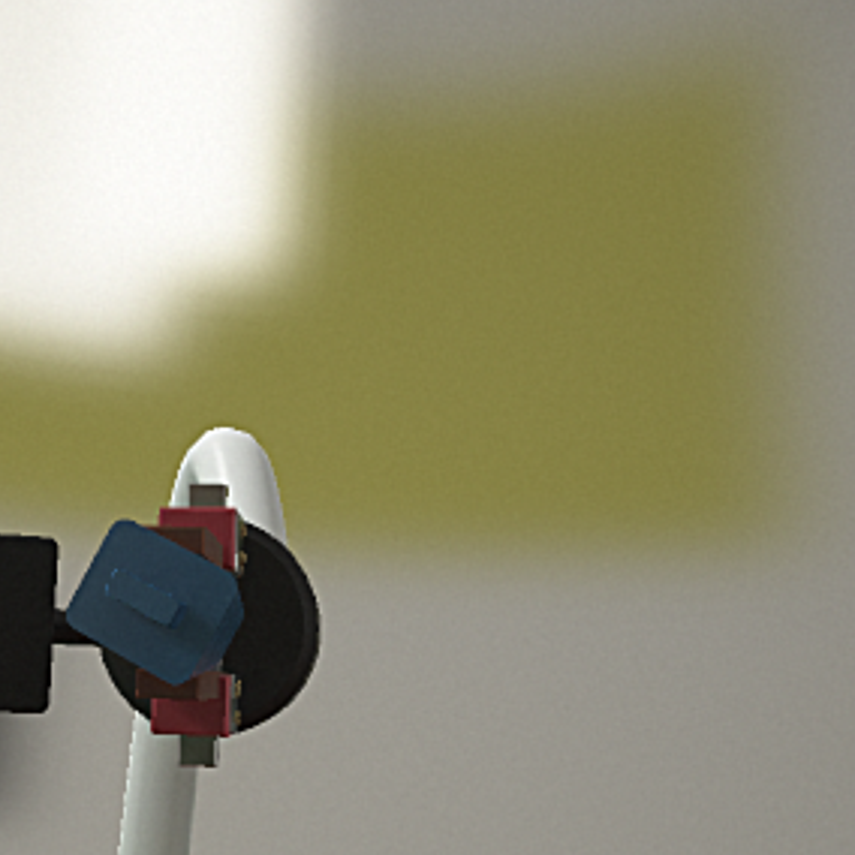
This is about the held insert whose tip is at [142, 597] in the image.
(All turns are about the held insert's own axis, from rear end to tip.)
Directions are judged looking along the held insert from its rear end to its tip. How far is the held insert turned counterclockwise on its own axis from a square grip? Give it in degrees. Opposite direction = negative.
27
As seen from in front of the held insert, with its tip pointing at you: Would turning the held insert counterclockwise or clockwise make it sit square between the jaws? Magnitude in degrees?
counterclockwise, 27 deg
